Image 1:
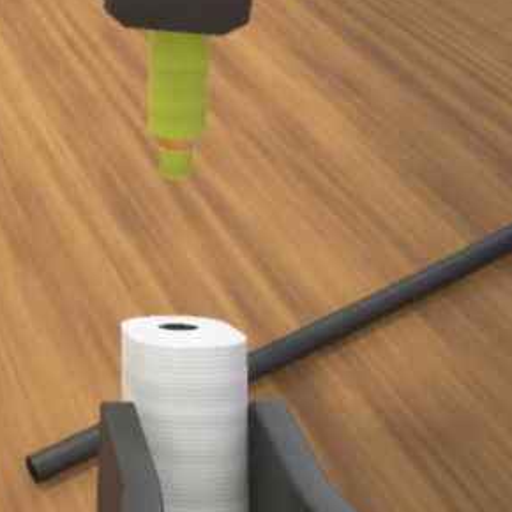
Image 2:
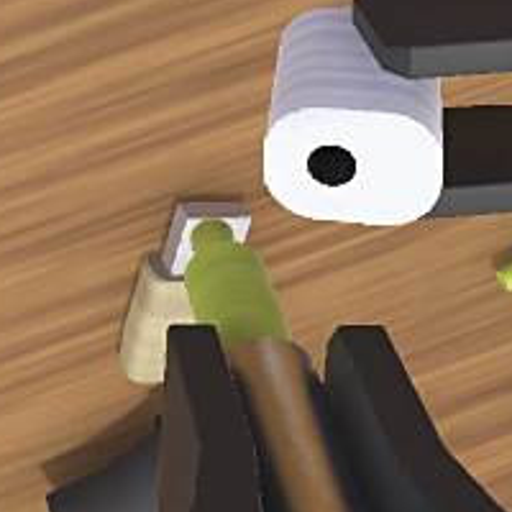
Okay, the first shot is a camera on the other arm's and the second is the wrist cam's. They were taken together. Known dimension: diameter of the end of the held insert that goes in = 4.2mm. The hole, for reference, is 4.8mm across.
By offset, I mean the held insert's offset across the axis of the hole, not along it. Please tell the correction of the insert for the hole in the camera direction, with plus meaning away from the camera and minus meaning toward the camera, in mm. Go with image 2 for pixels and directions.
+1 mm
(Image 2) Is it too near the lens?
Yes
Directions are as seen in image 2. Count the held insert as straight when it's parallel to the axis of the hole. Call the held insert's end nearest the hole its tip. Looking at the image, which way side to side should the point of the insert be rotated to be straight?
Right
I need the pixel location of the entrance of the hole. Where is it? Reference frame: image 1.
(178,327)
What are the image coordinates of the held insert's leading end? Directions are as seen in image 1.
(175,174)
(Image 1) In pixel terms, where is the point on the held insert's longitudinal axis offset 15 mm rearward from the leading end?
(178,67)
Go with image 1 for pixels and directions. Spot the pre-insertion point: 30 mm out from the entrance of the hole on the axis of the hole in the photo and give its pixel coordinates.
(174,88)
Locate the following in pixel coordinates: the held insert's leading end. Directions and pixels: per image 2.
(211,235)
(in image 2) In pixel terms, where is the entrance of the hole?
(331,165)
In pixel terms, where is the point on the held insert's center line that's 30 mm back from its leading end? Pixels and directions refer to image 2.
(284,454)
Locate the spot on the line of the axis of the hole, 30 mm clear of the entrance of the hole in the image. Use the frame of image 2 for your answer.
(317,340)
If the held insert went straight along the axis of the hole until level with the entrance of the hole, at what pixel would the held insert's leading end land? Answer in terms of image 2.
(229,138)
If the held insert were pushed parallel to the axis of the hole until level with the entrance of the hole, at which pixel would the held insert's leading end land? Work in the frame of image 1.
(177,311)
